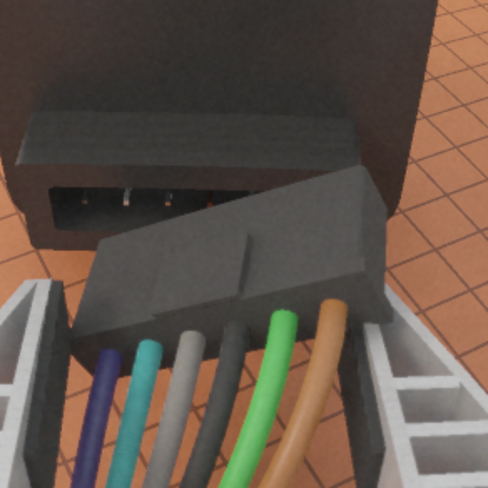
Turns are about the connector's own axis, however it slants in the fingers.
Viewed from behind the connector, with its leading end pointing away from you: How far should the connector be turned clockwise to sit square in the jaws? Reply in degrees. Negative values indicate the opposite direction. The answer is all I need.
29
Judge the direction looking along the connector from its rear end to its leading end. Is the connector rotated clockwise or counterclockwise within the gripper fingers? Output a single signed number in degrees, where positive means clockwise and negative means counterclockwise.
-29
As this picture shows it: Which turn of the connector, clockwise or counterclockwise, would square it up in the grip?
Clockwise
